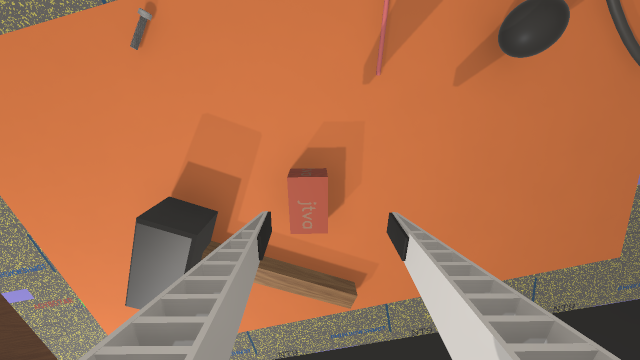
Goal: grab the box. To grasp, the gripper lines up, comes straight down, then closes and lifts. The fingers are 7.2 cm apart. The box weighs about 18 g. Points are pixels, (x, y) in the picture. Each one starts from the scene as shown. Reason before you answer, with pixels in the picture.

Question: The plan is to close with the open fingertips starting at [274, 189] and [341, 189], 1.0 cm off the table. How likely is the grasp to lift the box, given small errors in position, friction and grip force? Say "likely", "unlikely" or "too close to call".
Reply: Way in: clear.
The fingers overlap it by 2.0 cm from their tips.
Width at the pads: 3.8 cm
Once gripped, the pads press on it head-on.
Weight: about 18 g
Center of mass: [308, 200], 1.0 cm horizontally from the middle of where it's gripped
The pads can hold that.
Answer: likely

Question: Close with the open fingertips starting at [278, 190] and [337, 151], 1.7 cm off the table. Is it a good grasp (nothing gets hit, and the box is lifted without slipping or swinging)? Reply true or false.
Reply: Way in: clear.
The fingers overlap it by 1.3 cm from their tips.
They only catch its edge, so the first finger pushes it aside.
Answer: false

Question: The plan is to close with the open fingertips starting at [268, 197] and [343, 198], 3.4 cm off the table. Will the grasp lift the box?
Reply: Way in: clear.
Between the pads: nothing. They close 0.5 cm short of it.
Answer: No.

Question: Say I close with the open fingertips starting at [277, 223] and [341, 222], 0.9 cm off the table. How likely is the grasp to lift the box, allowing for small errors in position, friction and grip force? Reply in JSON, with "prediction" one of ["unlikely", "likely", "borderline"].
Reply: Way in: clear.
The fingers overlap it by 2.1 cm from their tips.
Width at the pads: 3.8 cm
Once gripped, the pads press on it head-on.
Weight: about 18 g
Center of mass: [308, 200], 2.9 cm horizontally from the middle of where it's gripped
The pads can hold that.
Answer: {"prediction": "likely"}

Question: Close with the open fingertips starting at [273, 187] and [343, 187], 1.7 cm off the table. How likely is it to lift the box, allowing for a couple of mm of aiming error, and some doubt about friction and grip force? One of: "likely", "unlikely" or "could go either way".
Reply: Way in: clear.
The fingers overlap it by 1.3 cm from their tips.
Width at the pads: 3.8 cm
Once gripped, the pads press on it head-on.
Weight: about 18 g
Center of mass: [308, 200], 1.6 cm horizontally from the middle of where it's gripped
The pads can hold that.
Answer: likely
